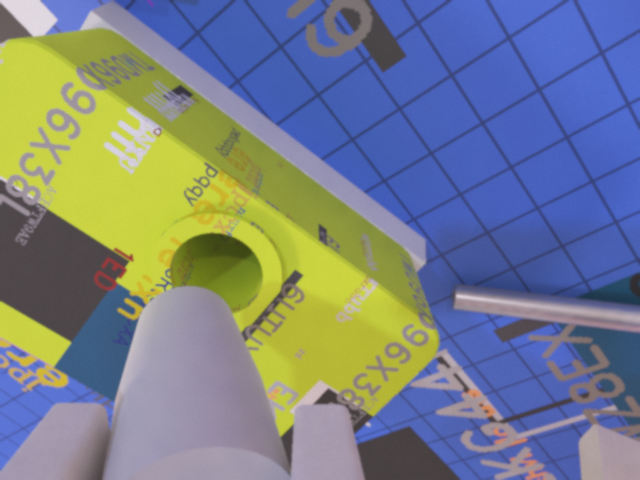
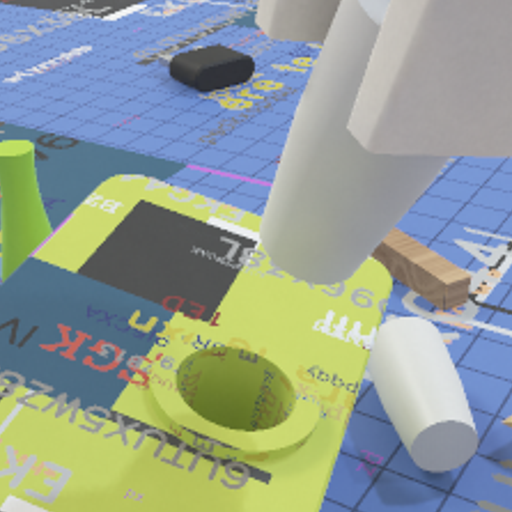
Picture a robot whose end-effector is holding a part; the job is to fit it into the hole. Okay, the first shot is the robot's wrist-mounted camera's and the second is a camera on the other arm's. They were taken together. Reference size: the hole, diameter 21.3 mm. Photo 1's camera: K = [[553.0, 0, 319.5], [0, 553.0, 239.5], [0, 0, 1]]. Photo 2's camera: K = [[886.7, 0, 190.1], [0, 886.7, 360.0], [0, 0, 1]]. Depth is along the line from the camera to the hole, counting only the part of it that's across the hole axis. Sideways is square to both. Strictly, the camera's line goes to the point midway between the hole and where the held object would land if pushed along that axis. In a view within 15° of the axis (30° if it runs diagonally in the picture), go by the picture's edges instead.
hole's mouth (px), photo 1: (216, 275)
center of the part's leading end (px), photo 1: (186, 327)
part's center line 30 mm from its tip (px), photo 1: (195, 451)
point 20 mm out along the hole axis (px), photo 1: (199, 322)
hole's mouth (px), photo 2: (236, 386)
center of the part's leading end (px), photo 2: (310, 243)
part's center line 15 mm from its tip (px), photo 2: (349, 172)
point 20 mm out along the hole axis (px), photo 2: (264, 295)
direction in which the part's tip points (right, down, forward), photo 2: [-0.26, 0.56, 0.79]
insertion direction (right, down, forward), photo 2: [-0.19, 0.75, 0.64]
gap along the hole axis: 29.9 mm
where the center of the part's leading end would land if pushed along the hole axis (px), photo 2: (262, 385)
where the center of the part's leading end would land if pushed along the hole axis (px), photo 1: (215, 255)
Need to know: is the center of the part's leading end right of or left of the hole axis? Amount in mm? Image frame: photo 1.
left, 1.8 mm
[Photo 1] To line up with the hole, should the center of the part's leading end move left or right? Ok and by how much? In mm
right, 1.8 mm
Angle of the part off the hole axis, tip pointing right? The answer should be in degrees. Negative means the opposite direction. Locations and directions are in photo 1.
-13
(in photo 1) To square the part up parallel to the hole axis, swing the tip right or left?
right
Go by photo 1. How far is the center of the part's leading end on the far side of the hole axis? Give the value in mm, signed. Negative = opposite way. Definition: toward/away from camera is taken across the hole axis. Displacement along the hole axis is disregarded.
-4.7
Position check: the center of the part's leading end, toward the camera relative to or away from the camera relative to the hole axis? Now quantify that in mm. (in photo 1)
toward, 4.7 mm
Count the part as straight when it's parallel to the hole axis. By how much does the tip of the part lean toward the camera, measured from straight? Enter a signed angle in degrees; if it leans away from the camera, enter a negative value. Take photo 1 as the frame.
-6°
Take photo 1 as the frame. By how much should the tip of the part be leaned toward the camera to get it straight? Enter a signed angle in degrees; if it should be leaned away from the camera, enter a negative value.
6°
